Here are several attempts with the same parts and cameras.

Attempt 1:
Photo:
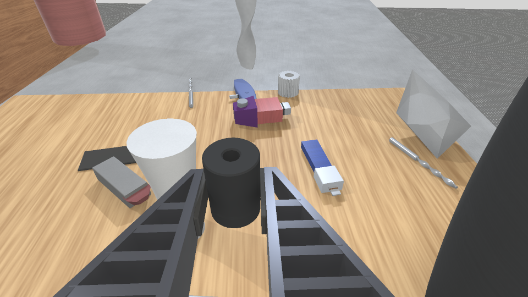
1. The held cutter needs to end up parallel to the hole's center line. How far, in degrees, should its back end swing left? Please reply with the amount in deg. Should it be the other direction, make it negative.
1.2
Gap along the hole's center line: 24.2 mm

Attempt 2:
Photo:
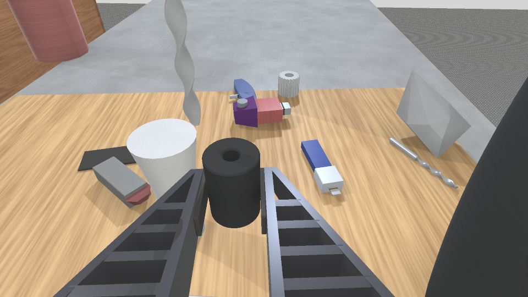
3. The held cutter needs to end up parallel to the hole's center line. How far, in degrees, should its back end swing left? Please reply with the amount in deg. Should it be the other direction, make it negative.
0.0
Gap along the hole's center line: 7.9 mm

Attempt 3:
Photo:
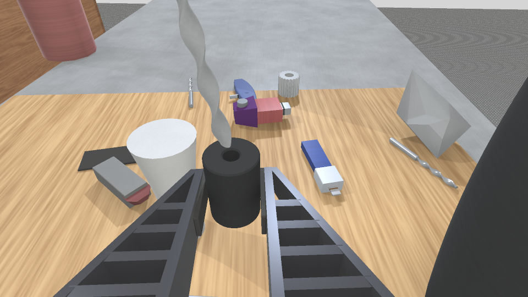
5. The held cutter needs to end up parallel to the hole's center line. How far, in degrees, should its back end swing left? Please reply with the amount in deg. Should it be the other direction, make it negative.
-9.2
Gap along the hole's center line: 7.3 mm

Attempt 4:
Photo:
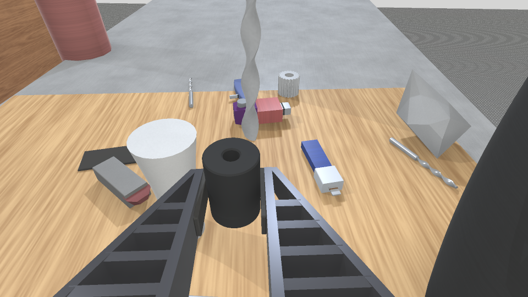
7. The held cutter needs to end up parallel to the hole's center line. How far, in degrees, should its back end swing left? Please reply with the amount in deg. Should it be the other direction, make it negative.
2.3
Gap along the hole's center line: 6.1 mm

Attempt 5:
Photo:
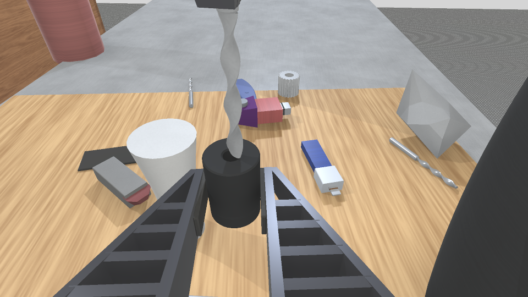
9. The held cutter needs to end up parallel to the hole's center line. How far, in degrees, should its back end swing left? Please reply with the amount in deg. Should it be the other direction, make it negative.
1.0
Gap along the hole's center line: 0.4 mm
